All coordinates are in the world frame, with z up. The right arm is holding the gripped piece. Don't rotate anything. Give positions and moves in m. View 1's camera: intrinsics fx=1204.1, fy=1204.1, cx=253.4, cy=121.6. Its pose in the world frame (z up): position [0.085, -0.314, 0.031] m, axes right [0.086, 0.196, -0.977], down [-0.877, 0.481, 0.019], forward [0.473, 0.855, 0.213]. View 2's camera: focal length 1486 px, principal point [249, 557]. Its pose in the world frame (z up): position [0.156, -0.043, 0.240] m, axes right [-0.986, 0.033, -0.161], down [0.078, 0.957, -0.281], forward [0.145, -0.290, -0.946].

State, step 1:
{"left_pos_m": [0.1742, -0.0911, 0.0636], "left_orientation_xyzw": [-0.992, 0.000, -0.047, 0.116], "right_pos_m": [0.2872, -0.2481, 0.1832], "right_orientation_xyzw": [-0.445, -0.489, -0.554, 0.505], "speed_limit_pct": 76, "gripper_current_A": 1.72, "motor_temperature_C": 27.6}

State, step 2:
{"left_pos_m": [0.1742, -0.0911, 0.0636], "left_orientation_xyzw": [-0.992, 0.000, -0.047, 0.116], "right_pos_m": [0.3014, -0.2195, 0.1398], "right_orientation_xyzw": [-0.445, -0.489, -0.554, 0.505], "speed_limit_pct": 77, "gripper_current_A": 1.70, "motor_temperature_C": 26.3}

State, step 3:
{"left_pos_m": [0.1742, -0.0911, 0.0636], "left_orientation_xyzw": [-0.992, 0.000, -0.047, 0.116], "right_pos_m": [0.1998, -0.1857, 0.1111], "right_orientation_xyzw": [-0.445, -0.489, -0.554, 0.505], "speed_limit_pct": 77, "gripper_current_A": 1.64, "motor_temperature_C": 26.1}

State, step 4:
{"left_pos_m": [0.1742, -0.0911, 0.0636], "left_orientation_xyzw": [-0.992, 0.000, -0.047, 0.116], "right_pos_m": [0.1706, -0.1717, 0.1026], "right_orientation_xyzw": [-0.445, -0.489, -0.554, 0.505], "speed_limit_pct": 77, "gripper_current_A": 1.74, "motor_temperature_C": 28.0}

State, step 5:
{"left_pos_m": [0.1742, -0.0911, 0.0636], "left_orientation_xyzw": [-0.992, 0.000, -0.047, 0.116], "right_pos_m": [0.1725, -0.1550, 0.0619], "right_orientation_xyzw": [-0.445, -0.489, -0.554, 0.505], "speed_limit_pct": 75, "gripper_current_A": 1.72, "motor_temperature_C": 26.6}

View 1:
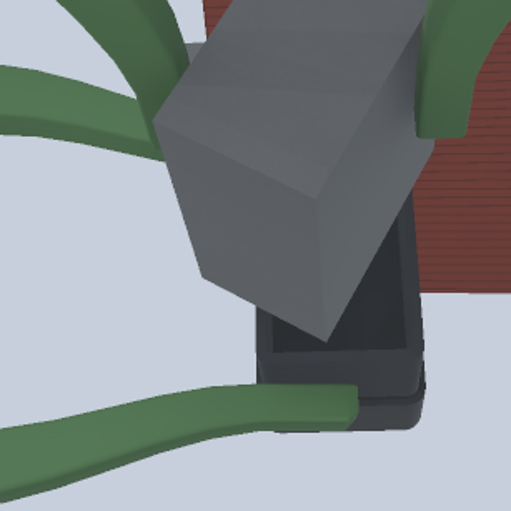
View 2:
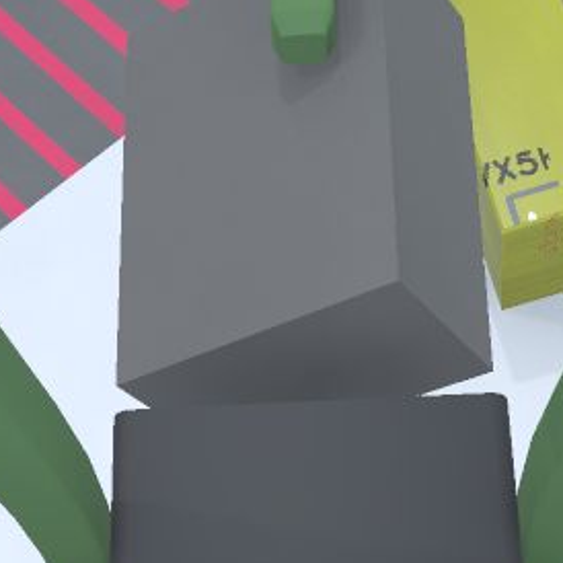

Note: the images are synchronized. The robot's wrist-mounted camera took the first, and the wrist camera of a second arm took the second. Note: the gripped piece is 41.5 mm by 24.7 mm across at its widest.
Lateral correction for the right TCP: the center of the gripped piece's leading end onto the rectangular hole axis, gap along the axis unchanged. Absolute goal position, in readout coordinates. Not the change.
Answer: [0.1719, -0.1547, 0.0594]

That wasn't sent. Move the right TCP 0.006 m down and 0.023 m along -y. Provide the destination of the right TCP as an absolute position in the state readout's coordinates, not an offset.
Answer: [0.1725, -0.1780, 0.0559]

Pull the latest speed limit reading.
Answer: 75%
